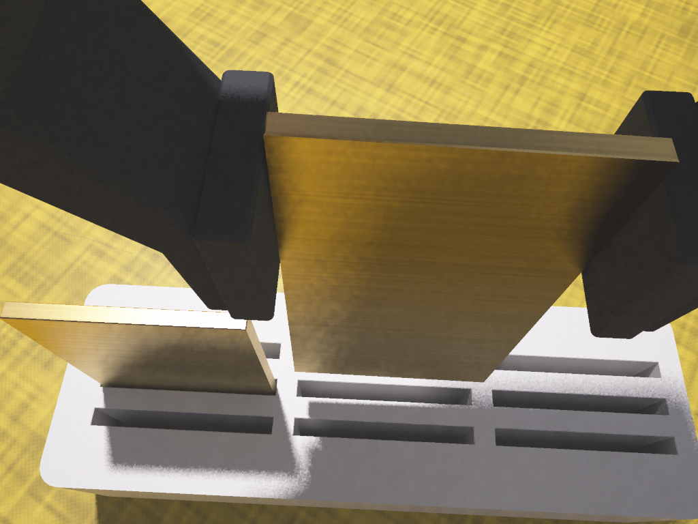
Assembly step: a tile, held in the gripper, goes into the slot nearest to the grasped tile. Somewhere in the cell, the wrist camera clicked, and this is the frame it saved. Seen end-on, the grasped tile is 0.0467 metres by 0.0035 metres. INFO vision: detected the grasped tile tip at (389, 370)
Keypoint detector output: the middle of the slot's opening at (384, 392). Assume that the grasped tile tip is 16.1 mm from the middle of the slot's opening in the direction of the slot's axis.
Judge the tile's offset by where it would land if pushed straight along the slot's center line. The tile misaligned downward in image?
No
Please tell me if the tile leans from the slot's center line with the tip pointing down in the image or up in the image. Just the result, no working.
down
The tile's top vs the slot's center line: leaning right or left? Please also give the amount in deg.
right, 1 degree
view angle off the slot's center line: 14 degrees
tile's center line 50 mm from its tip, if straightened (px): (414, 290)
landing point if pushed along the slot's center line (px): (384, 386)
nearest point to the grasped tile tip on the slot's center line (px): (389, 377)
